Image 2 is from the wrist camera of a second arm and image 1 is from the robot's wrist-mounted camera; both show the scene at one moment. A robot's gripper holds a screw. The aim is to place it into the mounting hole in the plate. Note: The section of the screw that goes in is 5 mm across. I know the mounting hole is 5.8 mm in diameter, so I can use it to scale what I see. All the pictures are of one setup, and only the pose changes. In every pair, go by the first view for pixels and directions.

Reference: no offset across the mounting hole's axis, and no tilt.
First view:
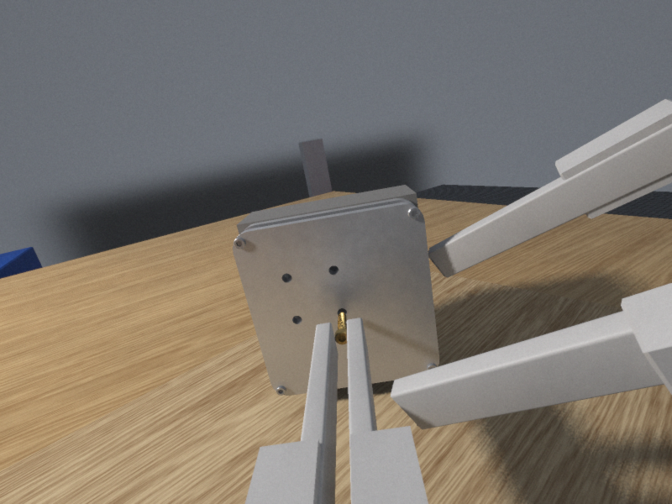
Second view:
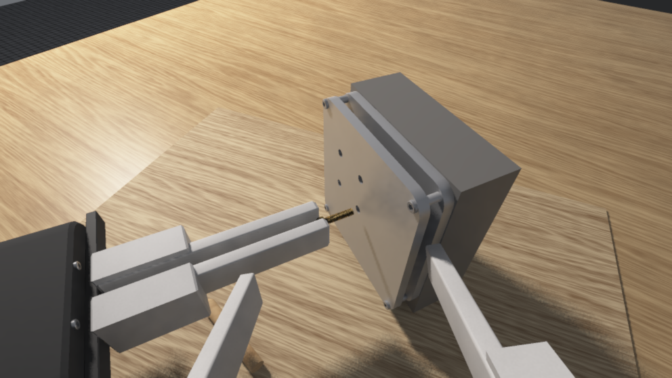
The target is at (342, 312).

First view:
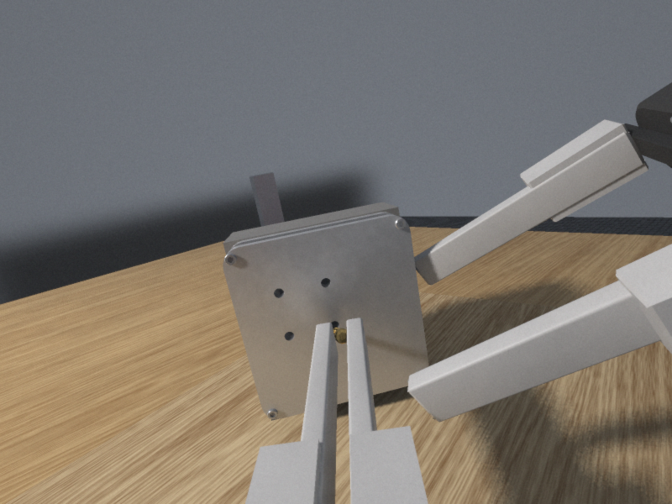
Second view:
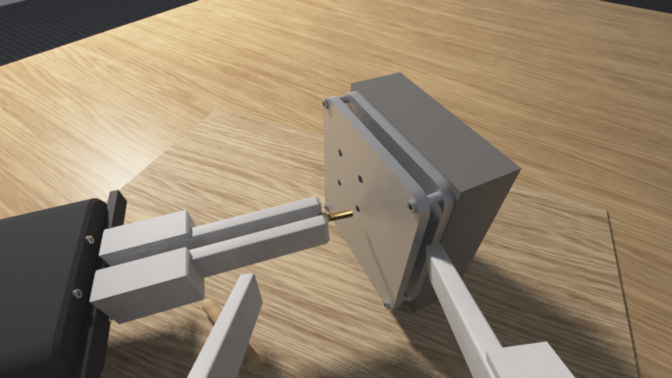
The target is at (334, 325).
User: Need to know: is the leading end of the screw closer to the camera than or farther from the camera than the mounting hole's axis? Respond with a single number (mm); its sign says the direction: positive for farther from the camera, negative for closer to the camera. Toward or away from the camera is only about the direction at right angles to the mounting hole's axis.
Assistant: 1.7
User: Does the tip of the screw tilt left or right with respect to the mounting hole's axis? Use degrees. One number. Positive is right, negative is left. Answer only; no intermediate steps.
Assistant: -6
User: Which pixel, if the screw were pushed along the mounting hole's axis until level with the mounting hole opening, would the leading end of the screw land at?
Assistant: (335, 328)
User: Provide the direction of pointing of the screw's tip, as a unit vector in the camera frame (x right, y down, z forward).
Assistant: [-0.15, 0.12, 0.98]

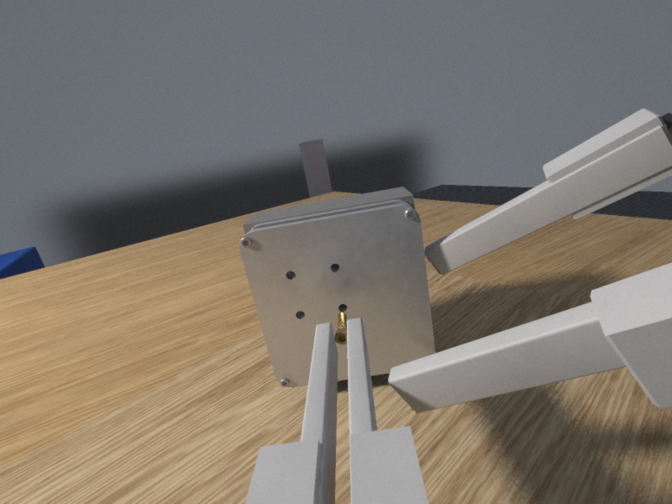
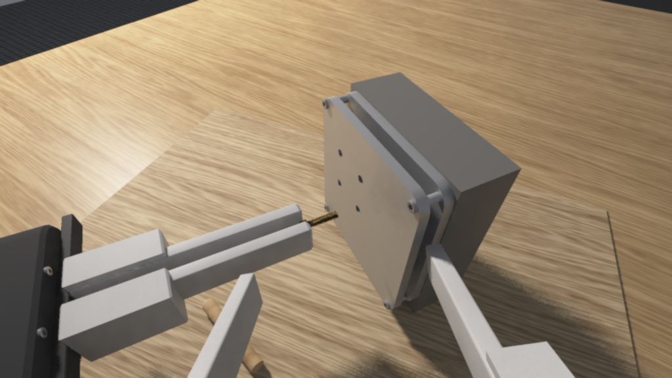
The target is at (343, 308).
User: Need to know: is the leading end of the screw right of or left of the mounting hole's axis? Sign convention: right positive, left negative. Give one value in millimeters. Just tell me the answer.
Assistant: -0.5
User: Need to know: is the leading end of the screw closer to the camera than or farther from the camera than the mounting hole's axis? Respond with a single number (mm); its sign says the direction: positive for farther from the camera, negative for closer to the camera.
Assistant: -2.9
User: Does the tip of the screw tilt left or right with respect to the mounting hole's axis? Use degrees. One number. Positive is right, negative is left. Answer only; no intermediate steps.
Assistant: 0
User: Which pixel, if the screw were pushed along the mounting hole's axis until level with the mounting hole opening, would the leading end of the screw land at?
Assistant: (342, 304)
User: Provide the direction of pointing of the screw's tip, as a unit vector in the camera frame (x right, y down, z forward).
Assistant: [0.00, -0.31, 0.95]

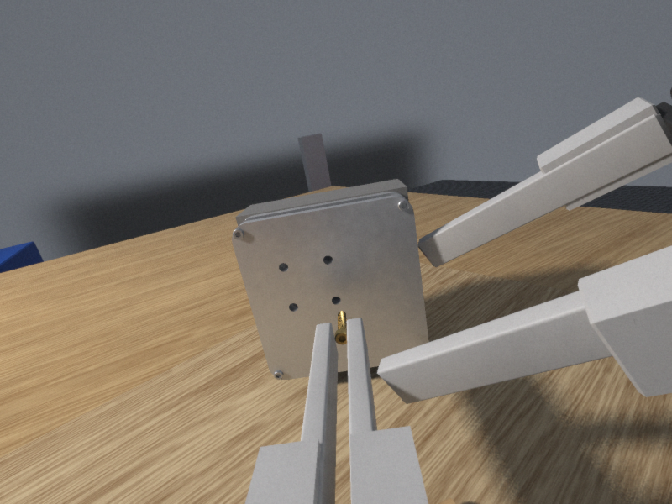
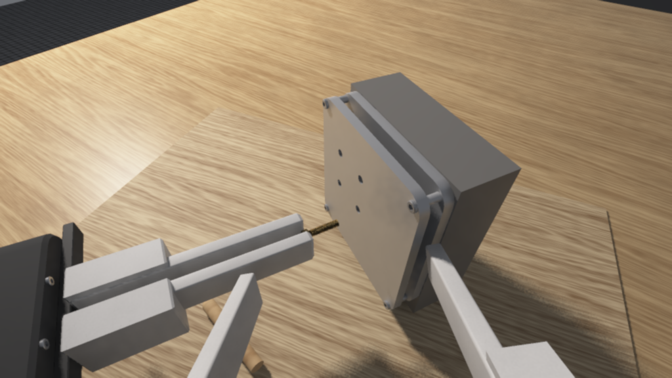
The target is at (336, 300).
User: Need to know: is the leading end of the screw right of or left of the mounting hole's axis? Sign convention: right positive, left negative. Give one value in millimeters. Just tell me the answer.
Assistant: 3.6
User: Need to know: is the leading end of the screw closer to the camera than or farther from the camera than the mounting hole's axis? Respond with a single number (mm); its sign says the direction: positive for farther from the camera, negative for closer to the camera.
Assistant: 0.7
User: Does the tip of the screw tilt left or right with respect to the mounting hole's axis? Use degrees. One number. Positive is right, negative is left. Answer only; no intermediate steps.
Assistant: 0
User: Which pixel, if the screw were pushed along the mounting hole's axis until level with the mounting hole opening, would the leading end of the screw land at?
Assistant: (341, 301)
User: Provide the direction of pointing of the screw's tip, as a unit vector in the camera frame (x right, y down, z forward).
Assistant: [-0.01, -0.36, 0.93]

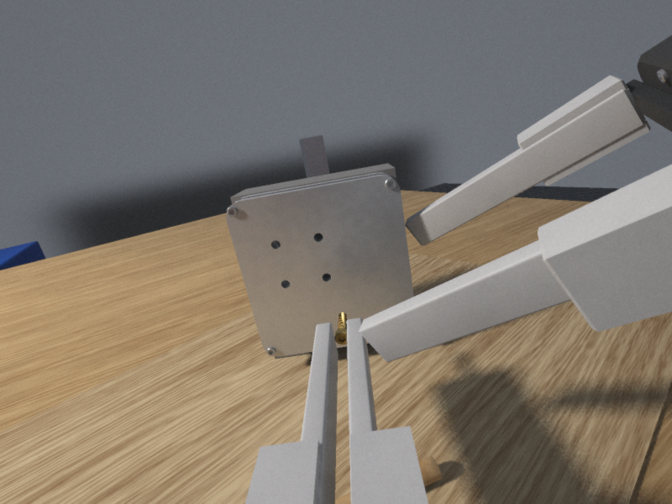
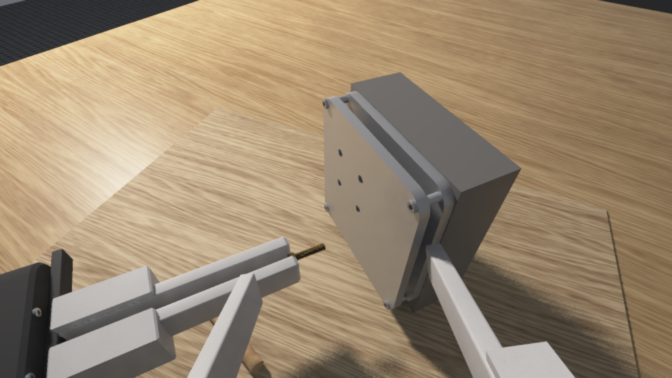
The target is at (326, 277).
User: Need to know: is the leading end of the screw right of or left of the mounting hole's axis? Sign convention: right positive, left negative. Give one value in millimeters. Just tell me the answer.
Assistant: 11.3
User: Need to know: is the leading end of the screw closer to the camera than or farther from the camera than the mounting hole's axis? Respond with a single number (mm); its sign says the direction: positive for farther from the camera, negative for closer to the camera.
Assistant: 11.8
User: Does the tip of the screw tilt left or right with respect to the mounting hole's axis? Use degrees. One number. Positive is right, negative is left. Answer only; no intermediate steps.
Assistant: 0
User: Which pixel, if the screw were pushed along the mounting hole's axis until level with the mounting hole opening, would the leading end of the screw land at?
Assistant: (342, 295)
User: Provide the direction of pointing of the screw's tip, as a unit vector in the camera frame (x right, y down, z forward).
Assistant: [0.01, -0.32, 0.95]

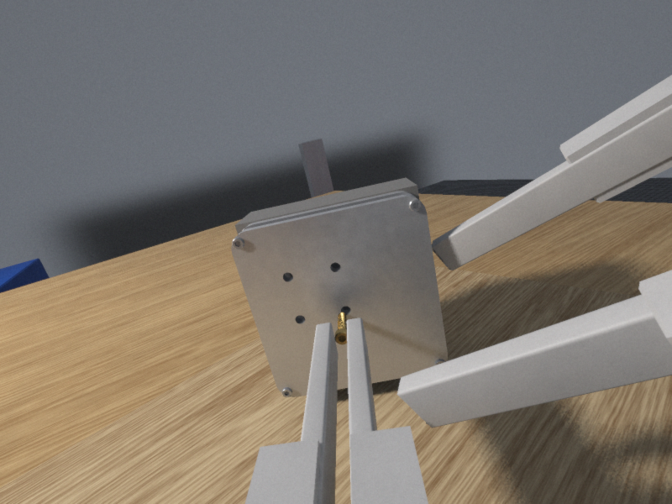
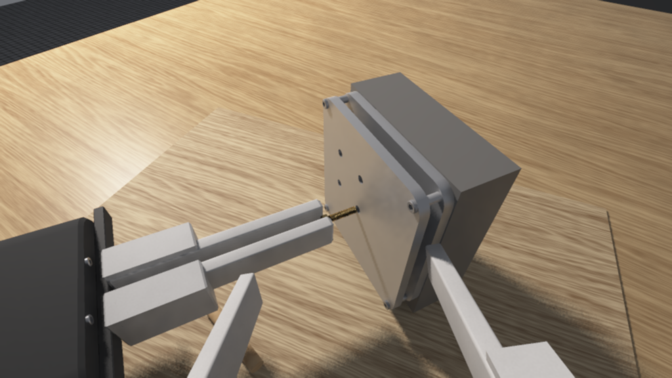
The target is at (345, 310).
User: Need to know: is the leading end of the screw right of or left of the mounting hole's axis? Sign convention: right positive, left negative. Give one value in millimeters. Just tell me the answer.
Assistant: -2.2
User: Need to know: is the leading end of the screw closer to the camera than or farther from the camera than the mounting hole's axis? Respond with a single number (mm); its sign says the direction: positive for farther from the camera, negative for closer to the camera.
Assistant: 3.5
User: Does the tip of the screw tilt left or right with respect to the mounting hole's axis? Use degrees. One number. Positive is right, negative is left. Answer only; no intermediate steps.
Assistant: 0
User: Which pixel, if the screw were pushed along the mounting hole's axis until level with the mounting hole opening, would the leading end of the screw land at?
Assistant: (342, 315)
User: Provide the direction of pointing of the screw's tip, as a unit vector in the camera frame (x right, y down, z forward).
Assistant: [0.00, -0.31, 0.95]
